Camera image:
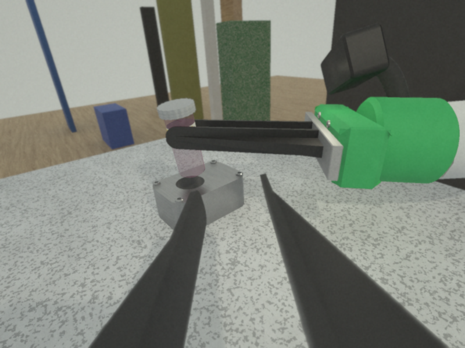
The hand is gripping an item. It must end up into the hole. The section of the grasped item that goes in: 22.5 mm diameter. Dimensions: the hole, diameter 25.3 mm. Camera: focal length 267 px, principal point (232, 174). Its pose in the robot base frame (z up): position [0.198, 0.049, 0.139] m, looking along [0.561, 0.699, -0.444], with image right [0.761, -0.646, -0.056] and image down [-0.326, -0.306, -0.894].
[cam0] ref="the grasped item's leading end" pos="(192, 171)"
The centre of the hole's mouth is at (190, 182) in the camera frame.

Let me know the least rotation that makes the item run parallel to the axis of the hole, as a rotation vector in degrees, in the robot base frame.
[-1, 7, 0]
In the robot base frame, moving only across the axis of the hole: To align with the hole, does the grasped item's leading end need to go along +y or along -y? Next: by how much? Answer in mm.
+y, 1 mm
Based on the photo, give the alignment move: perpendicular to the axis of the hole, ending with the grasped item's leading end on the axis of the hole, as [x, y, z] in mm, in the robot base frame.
[-3.6, 0.5, 0.0]
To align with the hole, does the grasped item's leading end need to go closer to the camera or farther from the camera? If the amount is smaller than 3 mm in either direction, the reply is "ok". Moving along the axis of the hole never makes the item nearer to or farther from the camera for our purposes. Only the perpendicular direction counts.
ok
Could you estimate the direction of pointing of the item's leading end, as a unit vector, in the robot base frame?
[0.13, 0.02, -0.99]
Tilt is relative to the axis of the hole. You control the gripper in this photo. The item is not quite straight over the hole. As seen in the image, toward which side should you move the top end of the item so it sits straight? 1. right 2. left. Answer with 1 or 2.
1
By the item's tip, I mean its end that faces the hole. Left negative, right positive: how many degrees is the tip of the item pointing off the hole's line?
5.8°
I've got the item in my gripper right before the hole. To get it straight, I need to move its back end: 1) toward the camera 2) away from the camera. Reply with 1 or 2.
2
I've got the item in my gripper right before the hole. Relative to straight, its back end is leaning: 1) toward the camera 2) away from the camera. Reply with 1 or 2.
1
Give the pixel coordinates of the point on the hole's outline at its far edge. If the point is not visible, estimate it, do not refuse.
(189, 176)
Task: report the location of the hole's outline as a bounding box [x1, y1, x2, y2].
[175, 175, 204, 189]
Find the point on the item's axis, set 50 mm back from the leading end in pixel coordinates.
(178, 116)
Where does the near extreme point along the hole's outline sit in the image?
(191, 189)
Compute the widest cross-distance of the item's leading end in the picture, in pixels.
23 px
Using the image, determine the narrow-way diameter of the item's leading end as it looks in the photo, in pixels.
11 px
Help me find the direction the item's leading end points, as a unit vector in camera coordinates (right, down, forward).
[0.14, 0.84, 0.52]
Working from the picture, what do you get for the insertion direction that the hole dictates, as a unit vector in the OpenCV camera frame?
[0.06, 0.89, 0.44]
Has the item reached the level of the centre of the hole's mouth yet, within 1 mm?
no
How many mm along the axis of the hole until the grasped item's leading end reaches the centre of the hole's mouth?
10 mm
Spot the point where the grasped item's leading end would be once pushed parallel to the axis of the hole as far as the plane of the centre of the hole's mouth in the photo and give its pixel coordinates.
(193, 181)
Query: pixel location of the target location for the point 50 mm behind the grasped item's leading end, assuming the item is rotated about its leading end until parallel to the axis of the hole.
(184, 114)
